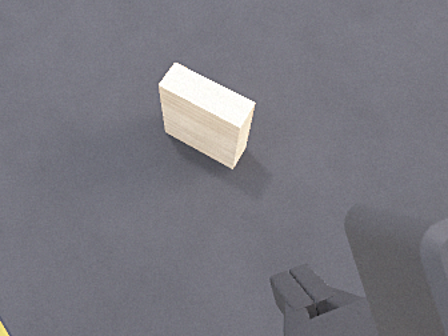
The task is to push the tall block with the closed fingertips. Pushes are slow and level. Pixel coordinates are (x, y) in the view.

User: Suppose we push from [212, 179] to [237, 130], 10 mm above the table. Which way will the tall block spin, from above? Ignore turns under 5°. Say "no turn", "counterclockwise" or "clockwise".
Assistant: counterclockwise
